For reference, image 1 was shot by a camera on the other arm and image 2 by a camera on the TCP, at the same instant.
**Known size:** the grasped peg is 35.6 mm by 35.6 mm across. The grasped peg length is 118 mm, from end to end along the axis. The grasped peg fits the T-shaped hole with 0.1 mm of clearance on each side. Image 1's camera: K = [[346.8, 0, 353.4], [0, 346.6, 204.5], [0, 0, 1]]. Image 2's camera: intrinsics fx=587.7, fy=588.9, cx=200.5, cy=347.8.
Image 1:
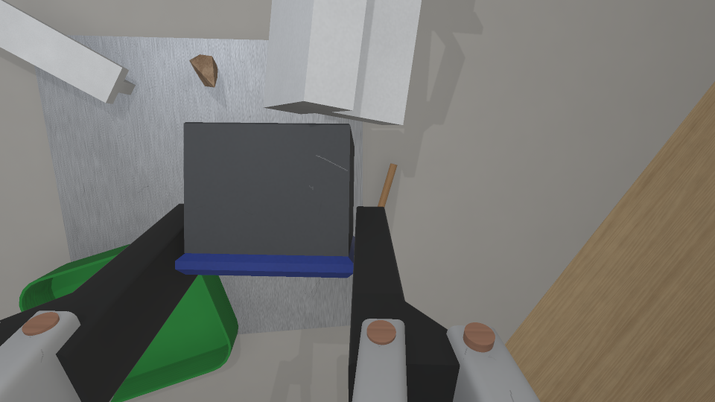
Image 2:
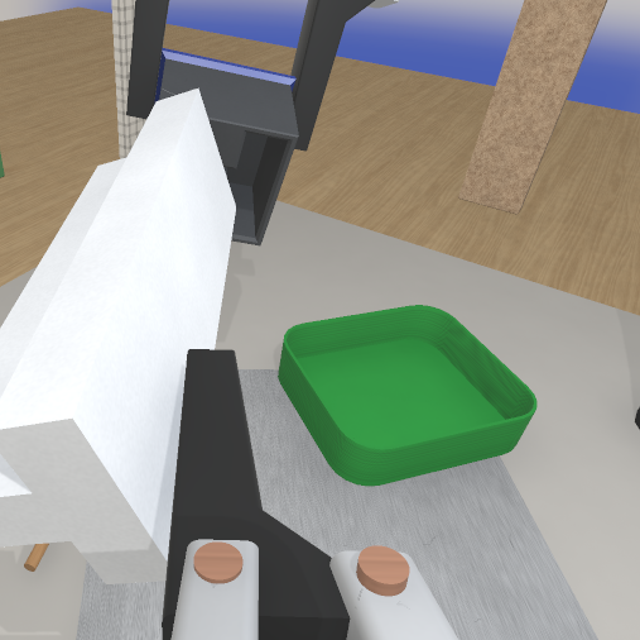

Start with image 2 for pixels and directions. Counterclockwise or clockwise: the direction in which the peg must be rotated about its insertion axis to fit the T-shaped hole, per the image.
clockwise

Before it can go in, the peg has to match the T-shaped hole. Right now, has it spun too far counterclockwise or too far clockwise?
counterclockwise

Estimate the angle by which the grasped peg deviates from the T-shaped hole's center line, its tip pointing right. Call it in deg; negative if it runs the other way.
6

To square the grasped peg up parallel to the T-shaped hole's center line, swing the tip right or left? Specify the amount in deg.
6° left

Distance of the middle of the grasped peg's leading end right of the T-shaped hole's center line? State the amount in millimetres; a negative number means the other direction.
-16.4

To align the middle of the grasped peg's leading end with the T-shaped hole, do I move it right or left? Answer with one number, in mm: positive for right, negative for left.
16.4

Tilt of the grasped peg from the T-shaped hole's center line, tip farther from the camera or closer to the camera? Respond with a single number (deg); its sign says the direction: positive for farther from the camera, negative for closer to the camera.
7

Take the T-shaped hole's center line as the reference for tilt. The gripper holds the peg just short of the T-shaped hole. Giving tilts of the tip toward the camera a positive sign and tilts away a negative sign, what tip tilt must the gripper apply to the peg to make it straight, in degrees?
+7°

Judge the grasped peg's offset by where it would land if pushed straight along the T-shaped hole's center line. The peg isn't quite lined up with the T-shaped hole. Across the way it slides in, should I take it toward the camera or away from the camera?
away
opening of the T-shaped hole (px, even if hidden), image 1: (285, 135)
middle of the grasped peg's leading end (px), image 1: (341, 115)
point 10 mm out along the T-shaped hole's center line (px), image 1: (285, 102)
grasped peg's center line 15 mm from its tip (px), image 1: (347, 60)
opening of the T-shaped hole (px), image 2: (214, 184)
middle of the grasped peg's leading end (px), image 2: (160, 167)
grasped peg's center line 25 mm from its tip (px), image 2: (144, 208)
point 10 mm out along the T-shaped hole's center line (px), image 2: (214, 203)
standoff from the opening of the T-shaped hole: 5.0 mm
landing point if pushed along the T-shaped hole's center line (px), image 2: (161, 158)
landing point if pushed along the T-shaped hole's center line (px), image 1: (340, 133)
